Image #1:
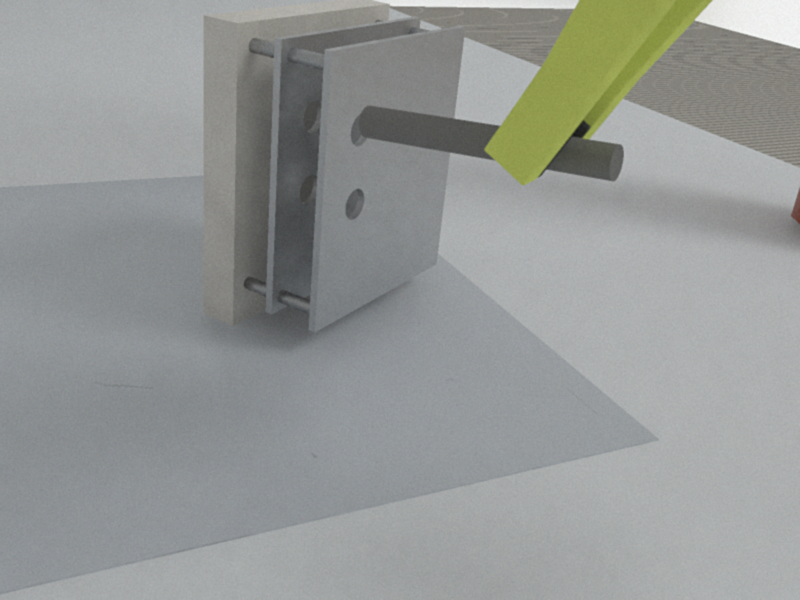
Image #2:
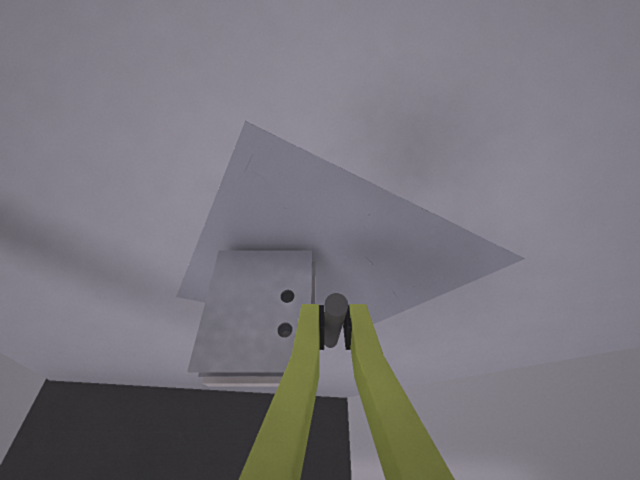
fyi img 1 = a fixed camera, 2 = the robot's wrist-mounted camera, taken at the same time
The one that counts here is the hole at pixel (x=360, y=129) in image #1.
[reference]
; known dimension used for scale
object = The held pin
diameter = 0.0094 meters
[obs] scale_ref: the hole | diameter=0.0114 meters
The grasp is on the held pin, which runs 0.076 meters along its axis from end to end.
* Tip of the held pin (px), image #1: (368, 121)
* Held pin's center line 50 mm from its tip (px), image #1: (522, 147)
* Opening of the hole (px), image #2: (284, 329)
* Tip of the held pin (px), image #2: (330, 340)
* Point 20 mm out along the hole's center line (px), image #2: (281, 320)
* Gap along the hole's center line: 24.9 mm
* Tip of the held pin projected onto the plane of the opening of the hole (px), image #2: (329, 349)
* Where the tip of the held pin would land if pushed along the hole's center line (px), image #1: (301, 103)
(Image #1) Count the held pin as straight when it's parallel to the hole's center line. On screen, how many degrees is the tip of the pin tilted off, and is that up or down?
5°, down
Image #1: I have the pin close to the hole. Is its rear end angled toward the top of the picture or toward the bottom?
Top
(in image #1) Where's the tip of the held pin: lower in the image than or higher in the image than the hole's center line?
Higher
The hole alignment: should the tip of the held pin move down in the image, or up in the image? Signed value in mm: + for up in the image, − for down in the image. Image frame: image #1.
-3.1
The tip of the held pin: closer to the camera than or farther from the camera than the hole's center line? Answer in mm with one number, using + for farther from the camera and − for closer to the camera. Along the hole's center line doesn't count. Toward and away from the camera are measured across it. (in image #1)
-35.7
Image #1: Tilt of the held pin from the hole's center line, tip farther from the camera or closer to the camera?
Farther
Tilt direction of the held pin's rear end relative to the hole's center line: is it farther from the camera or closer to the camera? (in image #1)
Closer
